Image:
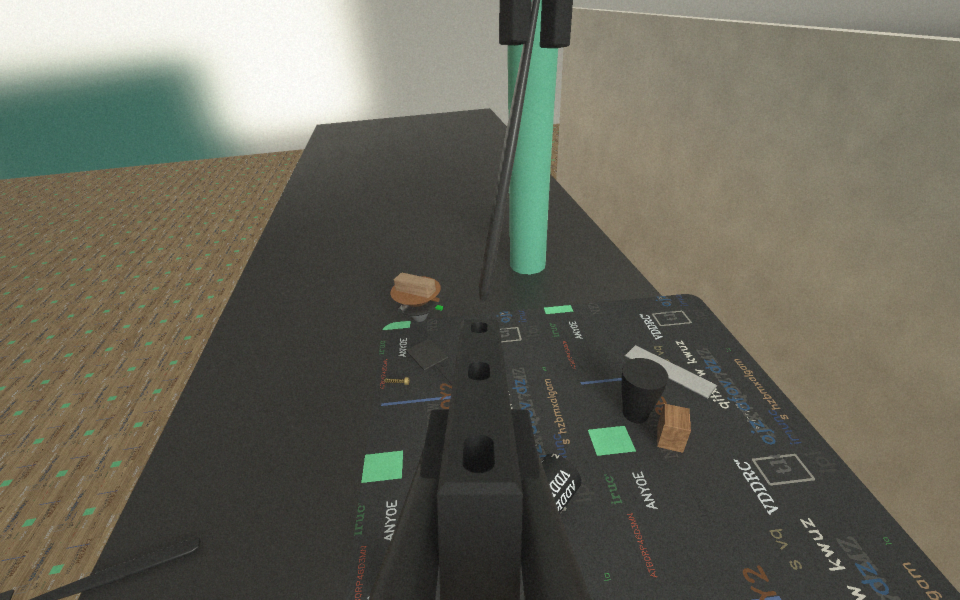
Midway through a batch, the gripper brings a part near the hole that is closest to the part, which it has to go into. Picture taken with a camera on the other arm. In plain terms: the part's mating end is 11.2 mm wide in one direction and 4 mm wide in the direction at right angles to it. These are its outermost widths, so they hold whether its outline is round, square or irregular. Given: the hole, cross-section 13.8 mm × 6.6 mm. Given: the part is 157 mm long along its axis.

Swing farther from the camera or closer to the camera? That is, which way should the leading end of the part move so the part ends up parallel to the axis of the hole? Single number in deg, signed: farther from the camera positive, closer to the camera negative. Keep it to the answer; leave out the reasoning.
0

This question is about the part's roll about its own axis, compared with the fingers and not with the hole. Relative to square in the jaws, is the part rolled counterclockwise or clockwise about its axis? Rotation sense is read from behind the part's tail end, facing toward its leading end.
clockwise

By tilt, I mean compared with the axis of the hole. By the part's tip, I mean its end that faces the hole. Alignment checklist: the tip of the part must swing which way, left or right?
right

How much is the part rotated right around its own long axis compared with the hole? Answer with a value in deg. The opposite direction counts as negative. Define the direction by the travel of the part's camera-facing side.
4
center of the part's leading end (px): [482, 298]
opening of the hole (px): [479, 327]
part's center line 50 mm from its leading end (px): [505, 168]
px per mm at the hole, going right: 2.5
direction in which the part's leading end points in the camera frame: [-0.17, 0.95, 0.25]
